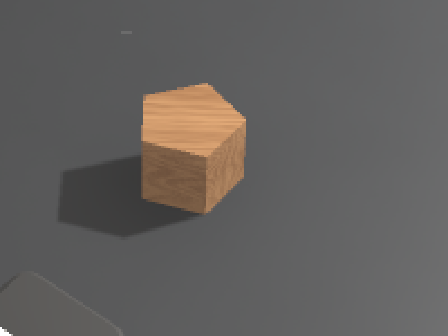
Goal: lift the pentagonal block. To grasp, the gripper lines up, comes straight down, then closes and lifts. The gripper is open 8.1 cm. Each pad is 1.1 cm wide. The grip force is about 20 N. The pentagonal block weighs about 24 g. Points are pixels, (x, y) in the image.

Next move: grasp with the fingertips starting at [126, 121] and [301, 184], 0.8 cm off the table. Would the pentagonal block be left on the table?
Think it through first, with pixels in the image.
Way in: clear.
The fingers overlap it by 2.5 cm from their tips.
Width at the pads: 4.2 cm
Once gripped, the pads press on it about 10° from head-on.
Weight: about 24 g
Center of mass: [188, 148], 1.1 cm horizontally from the middle of where it's gripped
The pads can hold that.
Answer: No.
